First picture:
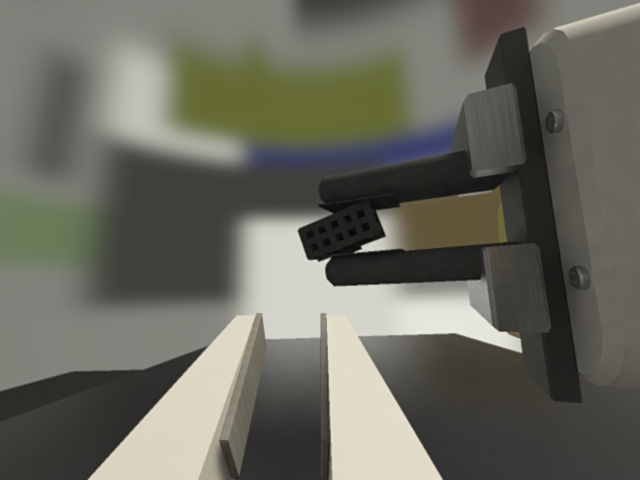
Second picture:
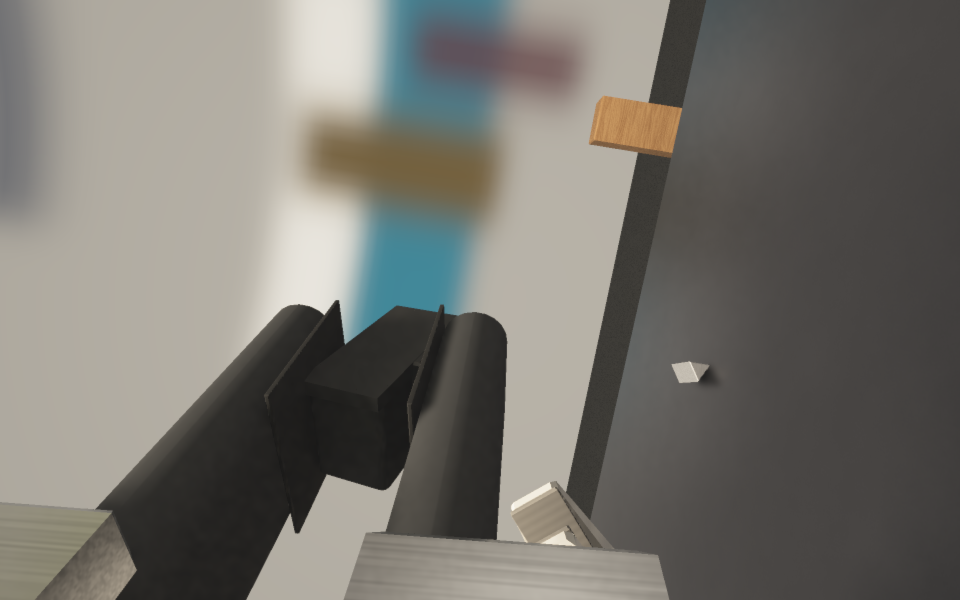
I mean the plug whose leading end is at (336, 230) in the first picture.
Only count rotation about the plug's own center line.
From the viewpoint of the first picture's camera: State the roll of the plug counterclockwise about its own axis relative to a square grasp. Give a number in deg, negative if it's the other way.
16
